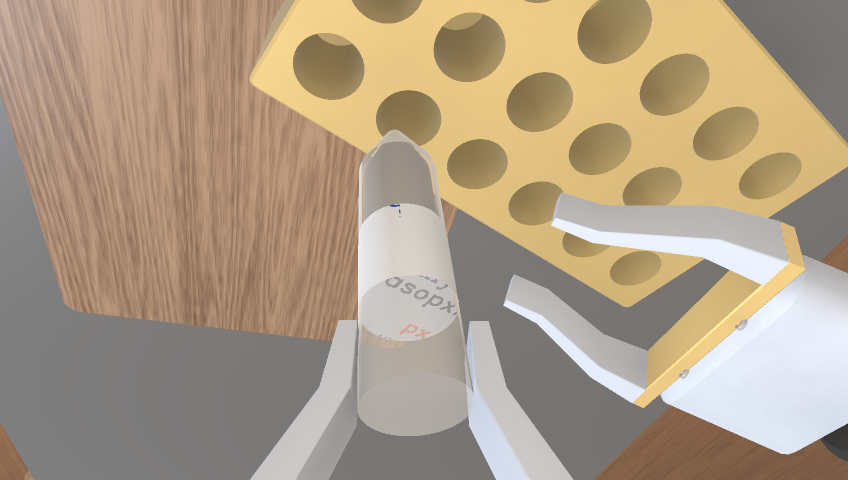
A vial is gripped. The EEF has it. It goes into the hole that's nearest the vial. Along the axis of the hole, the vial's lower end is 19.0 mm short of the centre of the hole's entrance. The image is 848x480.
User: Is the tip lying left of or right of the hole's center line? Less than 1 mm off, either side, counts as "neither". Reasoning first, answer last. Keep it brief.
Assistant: Tip at (394, 137), hole at (408, 120)
Gap along the axis ≈ 19.0 mm
Pushed straight in, it lands at (394, 108)
Its miss has a component of 14.0 px left
Scale that way ≈ 2.79 px/mm
Offset = 14.0 / 2.79 = 5.0 mm
Answer: left
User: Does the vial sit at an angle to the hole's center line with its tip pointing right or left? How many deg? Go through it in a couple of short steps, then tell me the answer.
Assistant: Tip at (394, 137)
50 mm back along its center line: (402, 239)
If it were straight, that would be at (394, 241)
The difference has a component of 8.7 px right
At about 3.8 px/mm, that's 8.7 / 3.8 = 2.3 mm
Its back end leans asin(2.3 / 50) = 3° that way, so its tip points left
Answer: left, 3°
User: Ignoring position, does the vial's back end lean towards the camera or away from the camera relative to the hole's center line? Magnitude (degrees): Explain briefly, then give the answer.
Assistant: Tip at (394, 137)
50 mm back along its center line: (402, 239)
If it were straight, that would be at (394, 241)
The difference has a component of 1.8 px towards the camera
At about 2.76 px/mm, that's 1.8 / 2.76 = 0.7 mm
Its back end leans asin(0.7 / 50) = 1° that way, so its tip points away from the camera
Answer: towards, 1°
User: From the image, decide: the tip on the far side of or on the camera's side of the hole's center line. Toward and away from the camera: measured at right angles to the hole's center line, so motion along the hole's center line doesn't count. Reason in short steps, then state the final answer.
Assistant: Tip at (394, 137), hole at (408, 120)
Gap along the axis ≈ 19.0 mm
Pushed straight in, it lands at (394, 108)
Its miss has a component of 12.3 px towards the camera
Scale that way ≈ 2.47 px/mm
Offset = 12.3 / 2.47 = 5.0 mm
Answer: camera's side
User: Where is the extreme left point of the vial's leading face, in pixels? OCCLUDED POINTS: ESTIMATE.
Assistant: (385, 137)
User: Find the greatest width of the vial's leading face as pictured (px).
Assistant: 18 px
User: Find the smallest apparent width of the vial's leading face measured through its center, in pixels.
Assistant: 15 px
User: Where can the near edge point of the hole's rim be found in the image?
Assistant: (408, 90)
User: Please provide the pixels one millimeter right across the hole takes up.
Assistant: 2.8
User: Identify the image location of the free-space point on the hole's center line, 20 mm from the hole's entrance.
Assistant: (409, 151)
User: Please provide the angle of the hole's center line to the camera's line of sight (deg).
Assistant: 31°
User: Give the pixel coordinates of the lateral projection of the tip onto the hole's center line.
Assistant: (409, 149)
